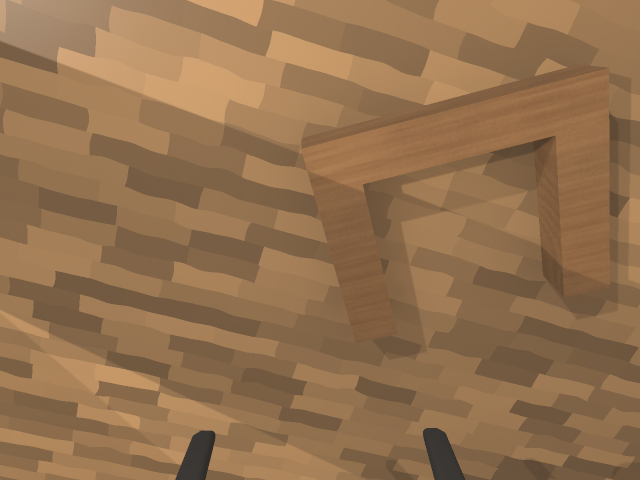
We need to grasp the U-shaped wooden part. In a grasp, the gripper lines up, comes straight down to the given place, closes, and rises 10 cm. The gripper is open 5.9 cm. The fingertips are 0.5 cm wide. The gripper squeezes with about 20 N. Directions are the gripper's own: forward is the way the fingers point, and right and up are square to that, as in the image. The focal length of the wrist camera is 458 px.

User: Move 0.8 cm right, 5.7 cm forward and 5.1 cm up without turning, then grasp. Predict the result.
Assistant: It's held firmly, and lifts cleanly.

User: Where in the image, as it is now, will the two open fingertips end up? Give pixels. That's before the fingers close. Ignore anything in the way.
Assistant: [255, 198] and [423, 197]

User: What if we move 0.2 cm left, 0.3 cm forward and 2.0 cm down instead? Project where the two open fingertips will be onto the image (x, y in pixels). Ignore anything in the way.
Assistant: [218, 475] and [409, 473]

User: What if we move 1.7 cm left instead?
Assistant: [154, 435] and [362, 433]

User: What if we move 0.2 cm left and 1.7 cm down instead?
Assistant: [215, 477] and [412, 474]
